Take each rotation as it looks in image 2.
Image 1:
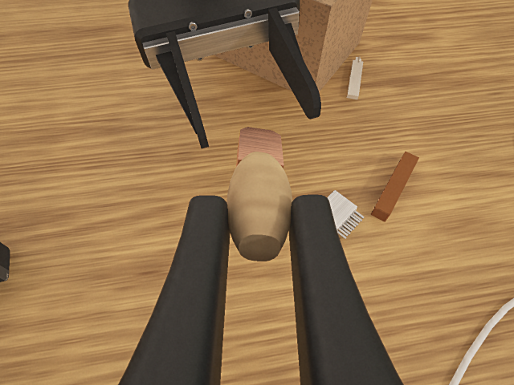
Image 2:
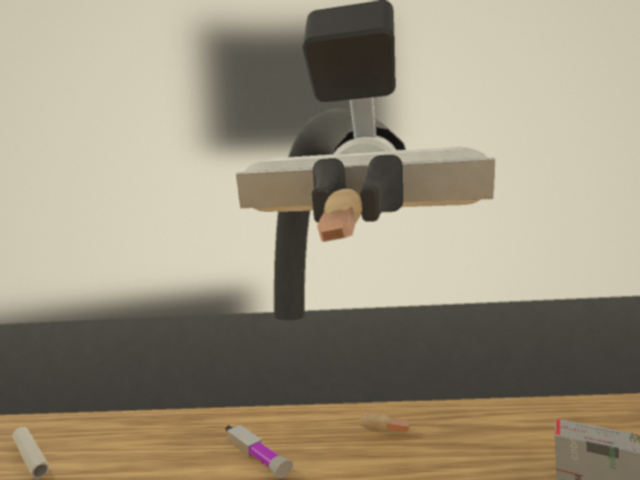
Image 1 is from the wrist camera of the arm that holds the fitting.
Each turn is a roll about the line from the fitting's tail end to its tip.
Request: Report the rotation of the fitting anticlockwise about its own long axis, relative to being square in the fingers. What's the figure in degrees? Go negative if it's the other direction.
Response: 10
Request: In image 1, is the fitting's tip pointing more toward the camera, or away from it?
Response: away
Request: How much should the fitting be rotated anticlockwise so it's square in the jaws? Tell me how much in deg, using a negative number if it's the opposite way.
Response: -10
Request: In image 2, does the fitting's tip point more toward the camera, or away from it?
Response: toward
